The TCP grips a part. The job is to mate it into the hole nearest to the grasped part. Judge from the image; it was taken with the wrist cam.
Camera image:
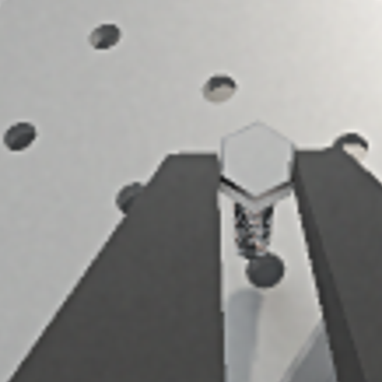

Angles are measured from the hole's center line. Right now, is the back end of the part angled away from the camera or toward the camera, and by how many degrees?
Toward the camera, 17 degrees
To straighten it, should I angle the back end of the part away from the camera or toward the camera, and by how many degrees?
Away from the camera, 17 degrees
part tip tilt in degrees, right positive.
-5
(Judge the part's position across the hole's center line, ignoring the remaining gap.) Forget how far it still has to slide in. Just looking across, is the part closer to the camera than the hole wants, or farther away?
farther away
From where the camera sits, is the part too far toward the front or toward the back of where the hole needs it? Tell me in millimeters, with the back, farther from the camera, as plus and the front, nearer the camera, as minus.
+2.3 mm
